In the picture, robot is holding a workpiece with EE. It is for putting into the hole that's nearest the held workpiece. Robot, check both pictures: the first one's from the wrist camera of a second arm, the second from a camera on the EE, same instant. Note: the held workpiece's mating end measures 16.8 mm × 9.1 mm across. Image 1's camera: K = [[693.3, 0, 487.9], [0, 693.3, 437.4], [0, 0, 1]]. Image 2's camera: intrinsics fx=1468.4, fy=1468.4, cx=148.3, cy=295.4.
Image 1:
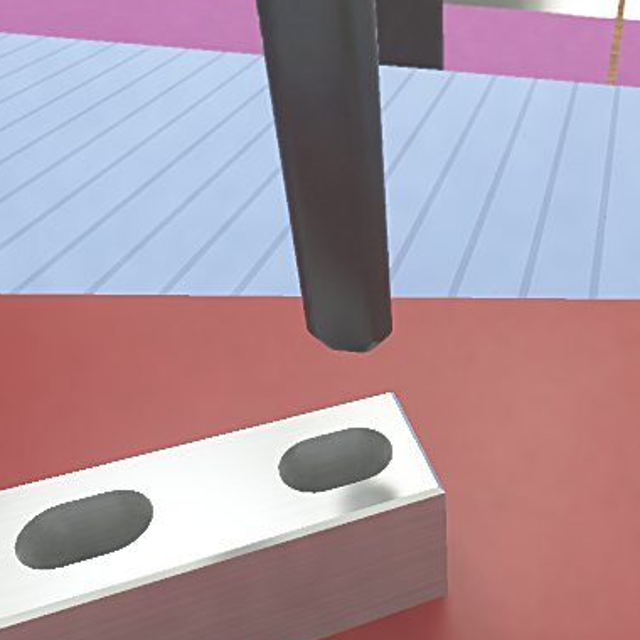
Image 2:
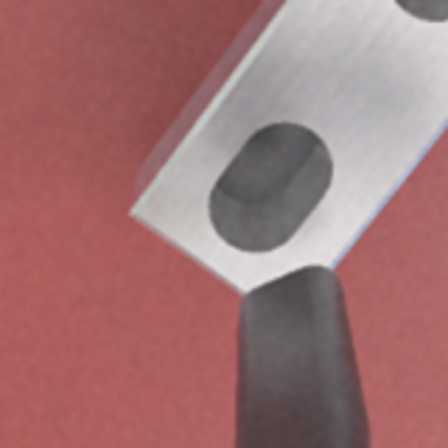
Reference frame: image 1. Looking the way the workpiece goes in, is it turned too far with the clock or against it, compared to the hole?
With it
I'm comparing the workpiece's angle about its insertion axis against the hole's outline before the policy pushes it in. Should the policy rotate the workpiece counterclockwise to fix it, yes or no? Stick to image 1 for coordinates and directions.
Yes.
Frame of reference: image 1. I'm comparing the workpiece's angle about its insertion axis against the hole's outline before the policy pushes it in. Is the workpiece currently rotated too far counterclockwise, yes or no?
No.
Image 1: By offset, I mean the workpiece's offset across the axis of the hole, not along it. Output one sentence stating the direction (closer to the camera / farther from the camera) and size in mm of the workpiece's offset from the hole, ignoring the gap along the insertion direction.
The workpiece is 10 mm farther from the camera.
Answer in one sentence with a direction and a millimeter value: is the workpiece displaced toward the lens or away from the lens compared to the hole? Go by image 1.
It is displaced 10 mm away from the lens.
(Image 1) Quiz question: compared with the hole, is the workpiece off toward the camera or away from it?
Away from it
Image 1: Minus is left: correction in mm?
-7 mm
